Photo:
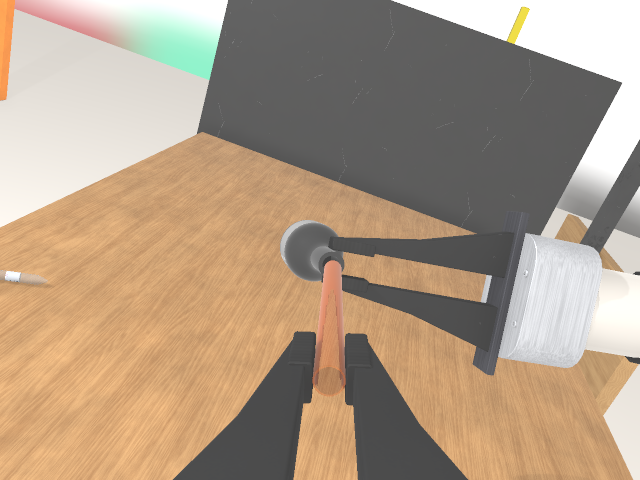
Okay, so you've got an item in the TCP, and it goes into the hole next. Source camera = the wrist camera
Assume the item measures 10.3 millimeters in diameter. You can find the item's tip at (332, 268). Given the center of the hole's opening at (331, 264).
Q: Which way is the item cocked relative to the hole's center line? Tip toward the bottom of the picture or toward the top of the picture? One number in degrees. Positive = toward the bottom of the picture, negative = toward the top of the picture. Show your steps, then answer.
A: Tip at (332, 268)
50 mm back along its center line: (332, 289)
If it were straight, that would be at (351, 283)
The difference has a component of 6.5 px toward the bottom of the picture
At about 1.94 px/mm, that's 6.5 / 1.94 = 3.4 mm
Its tail end leans asin(3.4 / 50) = 4° that way, so its tip points toward the top of the picture
=> -4

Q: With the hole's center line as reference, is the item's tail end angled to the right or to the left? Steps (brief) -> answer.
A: Tip at (332, 268)
50 mm back along its center line: (332, 289)
If it were straight, that would be at (351, 283)
The difference has a component of 19.1 px to the left
At about 1.92 px/mm, that's 19.1 / 1.92 = 9.9 mm
Its tail end leans asin(9.9 / 50) = 11° that way, so its tip points to the right
=> left

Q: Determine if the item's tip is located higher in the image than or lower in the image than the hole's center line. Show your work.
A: Tip at (332, 268), hole at (331, 264)
Gap along the axis ≈ 5.4 mm
Pushed straight in, it lands at (331, 267)
Its miss has a component of 2.6 px toward the bottom of the picture
Scale that way ≈ 1.62 px/mm
Offset = 2.6 / 1.62 = 1.6 mm
=> lower

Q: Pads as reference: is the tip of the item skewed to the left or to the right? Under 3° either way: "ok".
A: ok
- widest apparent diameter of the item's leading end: 17 px
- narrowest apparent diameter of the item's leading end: 17 px
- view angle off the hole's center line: 14°
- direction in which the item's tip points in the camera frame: [0.03, -0.16, 0.99]
